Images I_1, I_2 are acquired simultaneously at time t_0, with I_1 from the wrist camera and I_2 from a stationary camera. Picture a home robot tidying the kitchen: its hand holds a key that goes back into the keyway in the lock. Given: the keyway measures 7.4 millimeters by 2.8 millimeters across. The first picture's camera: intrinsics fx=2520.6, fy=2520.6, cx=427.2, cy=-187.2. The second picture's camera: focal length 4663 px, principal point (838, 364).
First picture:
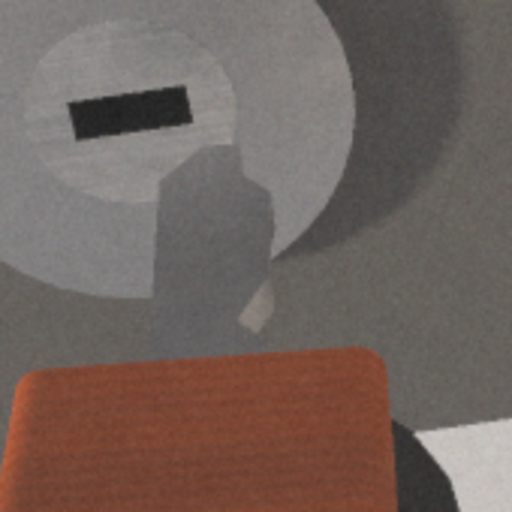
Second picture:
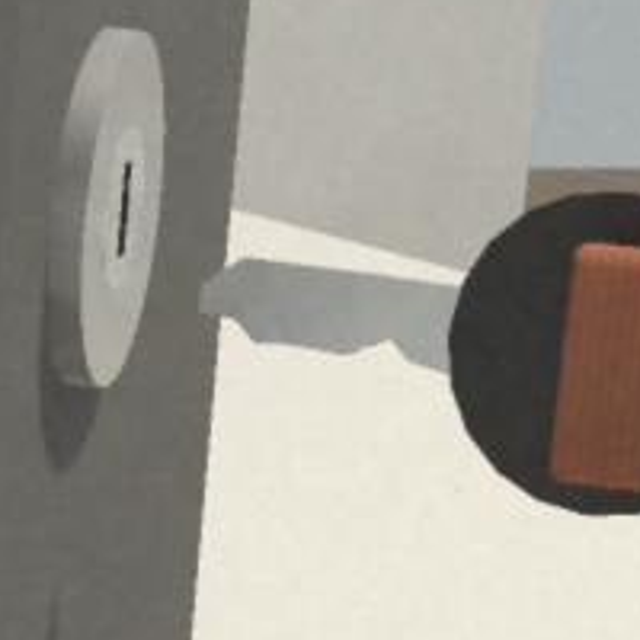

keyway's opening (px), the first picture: (130, 112)
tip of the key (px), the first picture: (223, 161)
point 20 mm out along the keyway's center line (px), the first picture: (104, 304)
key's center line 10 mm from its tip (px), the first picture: (220, 274)
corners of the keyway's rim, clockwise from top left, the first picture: (66, 102), (185, 84), (194, 123), (76, 140)
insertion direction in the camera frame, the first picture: [-0.04, -0.42, 0.91]
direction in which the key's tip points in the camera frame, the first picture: [-0.05, -0.51, 0.86]
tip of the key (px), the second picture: (205, 297)
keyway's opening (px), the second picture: (124, 209)
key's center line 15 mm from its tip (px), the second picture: (391, 323)
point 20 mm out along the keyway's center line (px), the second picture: (379, 239)
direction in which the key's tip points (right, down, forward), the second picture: [-0.98, -0.13, 0.16]
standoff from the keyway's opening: 7.0 mm
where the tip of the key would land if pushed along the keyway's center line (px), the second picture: (116, 286)
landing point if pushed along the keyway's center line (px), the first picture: (227, 101)
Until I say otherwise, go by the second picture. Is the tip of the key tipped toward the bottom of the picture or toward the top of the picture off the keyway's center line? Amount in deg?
1.0° up
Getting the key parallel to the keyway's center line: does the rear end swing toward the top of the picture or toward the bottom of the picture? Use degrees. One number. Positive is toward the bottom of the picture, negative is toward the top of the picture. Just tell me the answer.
-1.0
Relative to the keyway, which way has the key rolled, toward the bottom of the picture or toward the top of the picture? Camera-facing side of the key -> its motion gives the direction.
up
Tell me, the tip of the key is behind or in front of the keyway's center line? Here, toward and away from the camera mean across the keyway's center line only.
behind
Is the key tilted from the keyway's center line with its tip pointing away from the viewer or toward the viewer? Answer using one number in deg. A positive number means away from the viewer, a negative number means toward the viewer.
6.3
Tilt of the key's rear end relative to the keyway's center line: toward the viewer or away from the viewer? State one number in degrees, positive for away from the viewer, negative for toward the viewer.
-6.3
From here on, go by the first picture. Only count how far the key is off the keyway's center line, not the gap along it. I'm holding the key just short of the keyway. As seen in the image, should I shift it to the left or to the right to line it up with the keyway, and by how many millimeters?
To the left, 5.9 mm
